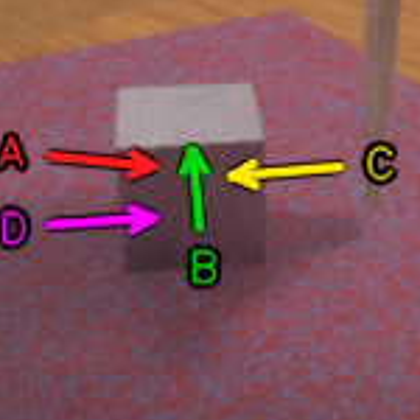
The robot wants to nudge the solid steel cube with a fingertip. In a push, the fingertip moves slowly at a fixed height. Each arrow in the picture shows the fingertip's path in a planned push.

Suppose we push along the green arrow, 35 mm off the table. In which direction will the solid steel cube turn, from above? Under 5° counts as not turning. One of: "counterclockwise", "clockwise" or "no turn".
no turn
